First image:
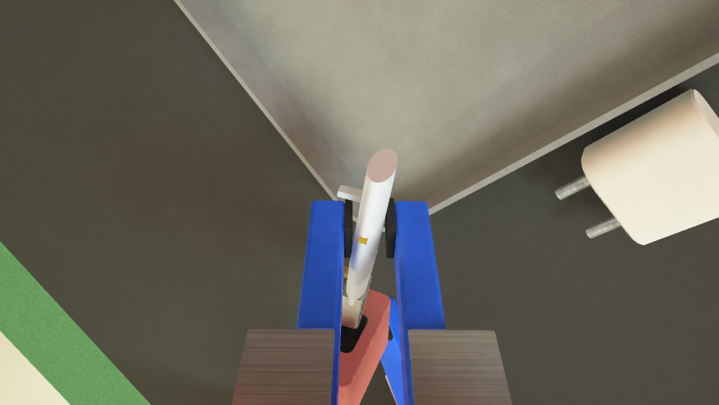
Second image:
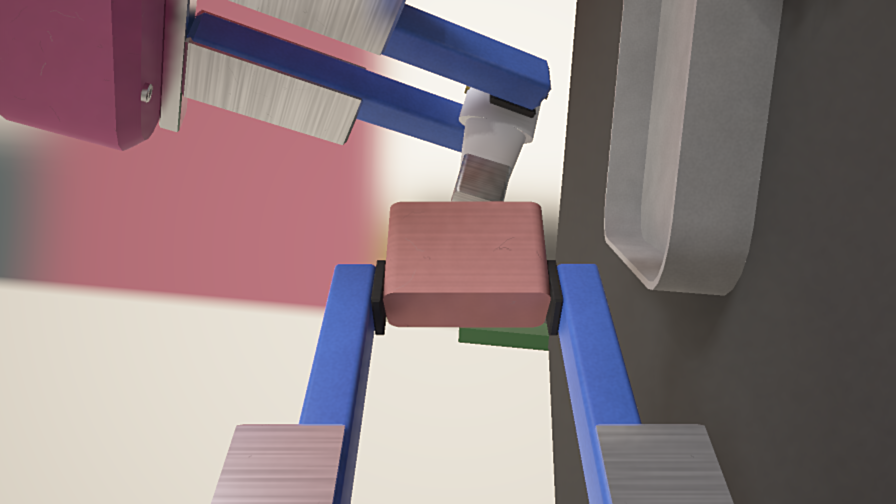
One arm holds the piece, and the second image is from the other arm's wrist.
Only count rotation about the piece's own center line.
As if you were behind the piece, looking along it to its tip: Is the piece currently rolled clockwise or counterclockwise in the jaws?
Clockwise
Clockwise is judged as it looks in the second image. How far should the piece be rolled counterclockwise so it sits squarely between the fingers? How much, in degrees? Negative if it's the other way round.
-13
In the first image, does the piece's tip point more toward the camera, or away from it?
Away
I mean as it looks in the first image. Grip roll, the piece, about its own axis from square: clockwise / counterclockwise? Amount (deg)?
Clockwise, 13°
